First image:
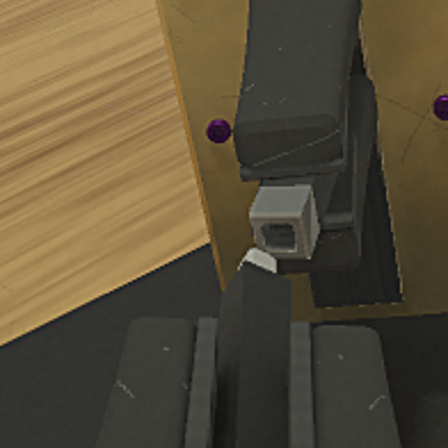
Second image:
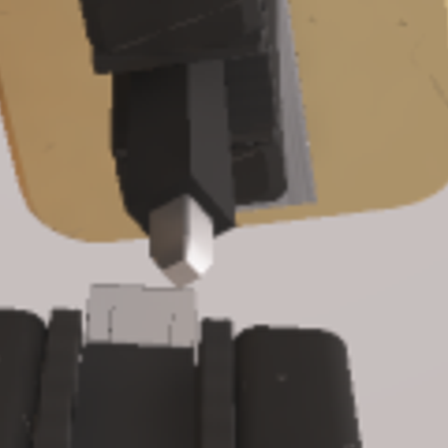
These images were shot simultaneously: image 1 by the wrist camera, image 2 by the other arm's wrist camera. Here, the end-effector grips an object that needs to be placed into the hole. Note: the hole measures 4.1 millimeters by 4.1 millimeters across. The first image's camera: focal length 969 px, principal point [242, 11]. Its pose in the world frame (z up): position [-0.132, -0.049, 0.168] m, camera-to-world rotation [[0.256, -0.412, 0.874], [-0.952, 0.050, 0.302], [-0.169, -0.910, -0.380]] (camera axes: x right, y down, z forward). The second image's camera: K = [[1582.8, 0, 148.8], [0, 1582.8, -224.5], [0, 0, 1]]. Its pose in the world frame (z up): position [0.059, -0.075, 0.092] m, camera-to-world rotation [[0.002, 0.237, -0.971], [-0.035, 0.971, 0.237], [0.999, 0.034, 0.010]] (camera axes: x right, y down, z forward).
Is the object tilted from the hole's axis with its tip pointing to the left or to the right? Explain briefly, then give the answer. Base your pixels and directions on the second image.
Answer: Tip at [181, 274]
20 mm back along its center line: [178, 97]
If it were straight, that would be at [184, 144]
The difference has a component of 7.8 px to the left
At about 12.01 px/mm, that's 7.8 / 12.01 = 0.6 mm
Its tail end leans asin(0.6 / 20) = 2° that way, so its tip points to the right
Answer: Right
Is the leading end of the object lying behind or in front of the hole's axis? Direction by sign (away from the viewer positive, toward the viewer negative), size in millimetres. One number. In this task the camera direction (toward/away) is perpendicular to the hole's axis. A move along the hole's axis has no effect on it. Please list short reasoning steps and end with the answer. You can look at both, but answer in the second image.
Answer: The second image: tip at [181, 274], hole at [140, 329]
The first image: tip at [257, 257], hole at [278, 237]
Let g be the gap along the axis, d the offset away from the second image's camera, and s the offset to the right in the second image
s ≈ 2.7 mm
In the second image it looks 3.9 mm out along the axis: 0.54 g - 0.84 d + 0.02 s = 3.9
In the first image it looks 3.1 mm out along the axis: 0.62 g + 0.34 d - 0.71 s = 3.1
Solving: g = 7.8 mm, d = 0.5 mm
Answer: 0.5
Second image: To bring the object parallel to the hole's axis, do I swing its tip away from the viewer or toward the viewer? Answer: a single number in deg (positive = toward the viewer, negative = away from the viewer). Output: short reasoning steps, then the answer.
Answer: Tip at [181, 274]
20 mm back along its center line: [178, 97]
If it were straight, that would be at [184, 144]
The difference has a component of 49.4 px toward the viewer
At about 11.05 px/mm, that's 49.4 / 11.05 = 4.5 mm
Its tail end leans asin(4.5 / 20) = 13° that way, so its tip points away from the viewer
Answer: 13
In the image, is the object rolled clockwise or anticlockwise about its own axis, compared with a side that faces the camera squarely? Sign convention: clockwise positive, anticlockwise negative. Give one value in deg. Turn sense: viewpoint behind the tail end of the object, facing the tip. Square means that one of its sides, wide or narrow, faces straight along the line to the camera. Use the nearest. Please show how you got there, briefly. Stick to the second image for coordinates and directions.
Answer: Across its tip, its midline runs from [169, 280] to [194, 267]
Square to the camera, that would run from [166, 274] to [196, 273]
So it's rolled about 33° clockwise
Answer: 33
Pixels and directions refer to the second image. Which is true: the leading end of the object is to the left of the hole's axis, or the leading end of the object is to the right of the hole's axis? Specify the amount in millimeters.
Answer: Right, 2.7 mm
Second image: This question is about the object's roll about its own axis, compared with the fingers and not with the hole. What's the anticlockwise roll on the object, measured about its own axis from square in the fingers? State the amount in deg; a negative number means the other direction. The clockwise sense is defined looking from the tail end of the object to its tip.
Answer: -26
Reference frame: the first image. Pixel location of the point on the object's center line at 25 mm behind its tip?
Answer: [251, 420]
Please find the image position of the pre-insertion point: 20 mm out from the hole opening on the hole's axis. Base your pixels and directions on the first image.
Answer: [237, 345]
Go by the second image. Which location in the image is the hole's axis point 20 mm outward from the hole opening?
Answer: [149, 184]
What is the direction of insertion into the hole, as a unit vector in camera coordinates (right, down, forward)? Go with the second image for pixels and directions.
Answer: [-0.03, 0.24, -0.97]
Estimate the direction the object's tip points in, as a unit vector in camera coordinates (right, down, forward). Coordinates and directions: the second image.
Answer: [0.00, 0.45, -0.89]
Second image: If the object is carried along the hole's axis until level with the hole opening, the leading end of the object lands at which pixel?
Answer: [180, 337]
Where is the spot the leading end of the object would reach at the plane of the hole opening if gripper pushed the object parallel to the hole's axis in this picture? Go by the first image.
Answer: [272, 219]
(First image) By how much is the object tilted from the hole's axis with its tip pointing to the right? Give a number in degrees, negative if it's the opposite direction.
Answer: -12
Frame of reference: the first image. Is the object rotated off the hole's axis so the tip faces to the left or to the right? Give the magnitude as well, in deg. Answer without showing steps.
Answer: Left, 12°
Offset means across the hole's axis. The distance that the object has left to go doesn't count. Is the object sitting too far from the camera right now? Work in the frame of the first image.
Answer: No
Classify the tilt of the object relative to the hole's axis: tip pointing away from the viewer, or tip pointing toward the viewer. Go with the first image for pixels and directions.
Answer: Away
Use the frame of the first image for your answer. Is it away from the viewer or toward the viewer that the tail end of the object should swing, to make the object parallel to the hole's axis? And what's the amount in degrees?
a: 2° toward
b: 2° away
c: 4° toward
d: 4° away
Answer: d
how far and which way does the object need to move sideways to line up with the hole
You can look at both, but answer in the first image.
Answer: 1.6 mm right
